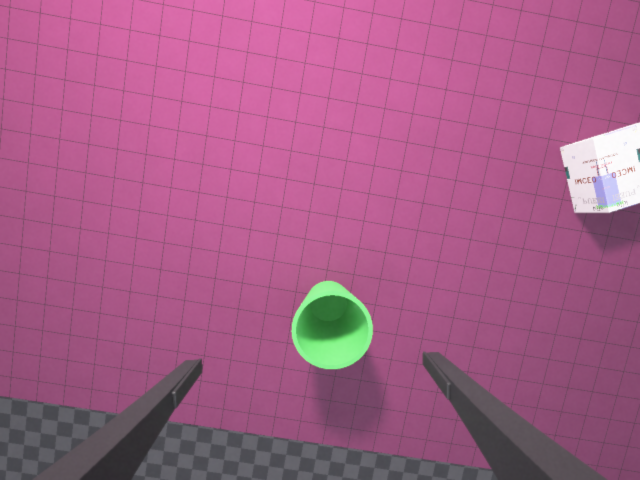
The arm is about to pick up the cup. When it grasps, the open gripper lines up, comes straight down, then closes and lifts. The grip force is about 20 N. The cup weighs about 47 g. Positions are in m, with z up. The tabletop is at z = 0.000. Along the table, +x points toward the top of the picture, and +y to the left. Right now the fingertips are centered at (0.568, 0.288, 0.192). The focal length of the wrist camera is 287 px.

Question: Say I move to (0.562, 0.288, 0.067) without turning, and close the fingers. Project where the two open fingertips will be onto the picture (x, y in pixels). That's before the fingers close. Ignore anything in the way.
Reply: (260, 294) and (367, 291)

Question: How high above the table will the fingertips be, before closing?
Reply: 0.067 m

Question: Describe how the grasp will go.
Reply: It slips out as the fingers close.
